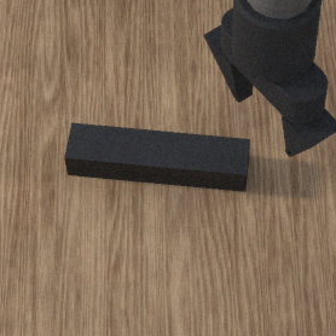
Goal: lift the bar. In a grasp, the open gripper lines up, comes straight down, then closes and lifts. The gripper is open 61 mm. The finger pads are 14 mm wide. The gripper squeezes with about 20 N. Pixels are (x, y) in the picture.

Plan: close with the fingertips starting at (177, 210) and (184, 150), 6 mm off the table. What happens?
A finger hits the bar on the way in.
